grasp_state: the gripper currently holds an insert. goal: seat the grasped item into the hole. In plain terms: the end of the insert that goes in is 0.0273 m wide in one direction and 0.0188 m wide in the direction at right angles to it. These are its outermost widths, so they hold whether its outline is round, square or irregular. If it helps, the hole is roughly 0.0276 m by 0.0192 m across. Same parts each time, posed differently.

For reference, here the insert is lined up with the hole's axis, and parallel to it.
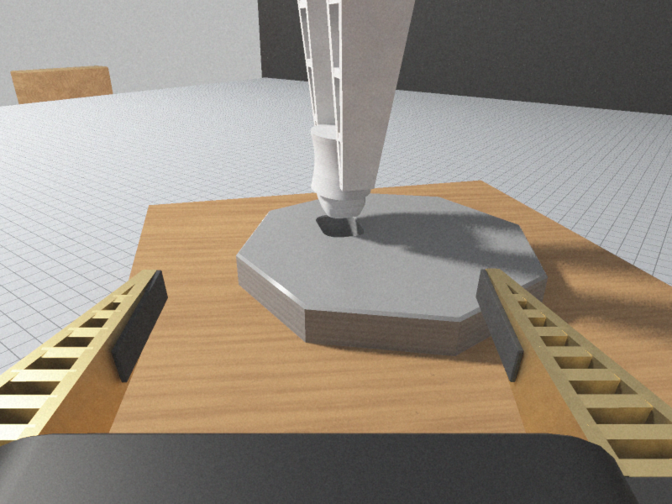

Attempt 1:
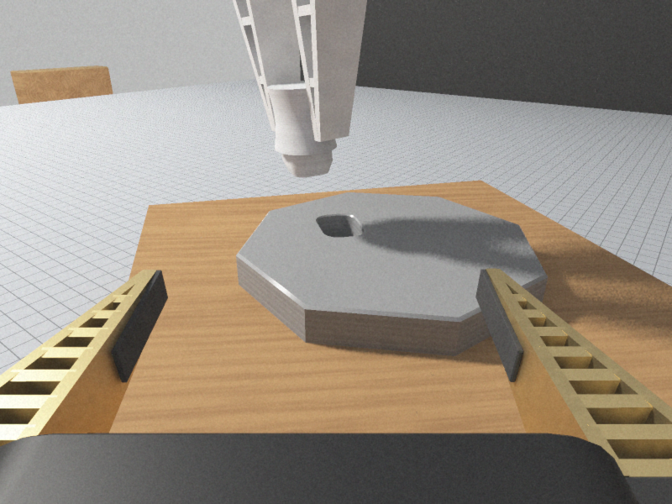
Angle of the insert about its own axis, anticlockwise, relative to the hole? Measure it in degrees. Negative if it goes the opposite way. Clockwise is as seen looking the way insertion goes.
+4
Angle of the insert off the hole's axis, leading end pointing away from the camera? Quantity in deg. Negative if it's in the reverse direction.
-2
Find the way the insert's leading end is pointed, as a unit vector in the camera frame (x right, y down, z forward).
[0.08, 0.91, 0.41]

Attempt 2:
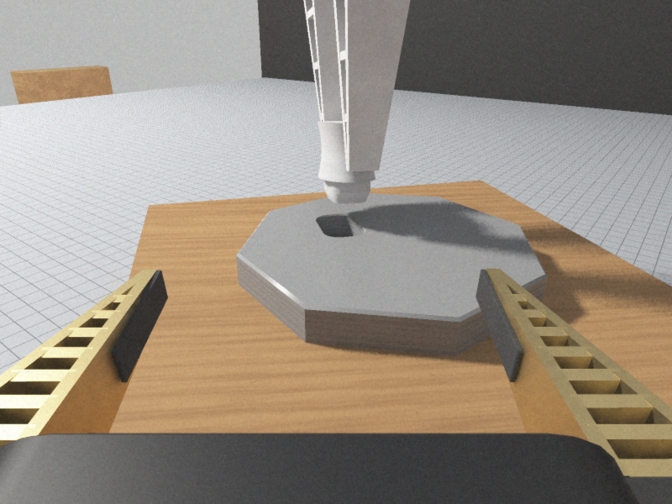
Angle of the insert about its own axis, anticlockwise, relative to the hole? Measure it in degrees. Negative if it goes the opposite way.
0
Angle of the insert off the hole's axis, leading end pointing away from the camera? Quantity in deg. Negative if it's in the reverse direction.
-9
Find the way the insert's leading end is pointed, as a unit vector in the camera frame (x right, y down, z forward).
[0.00, 0.96, 0.29]
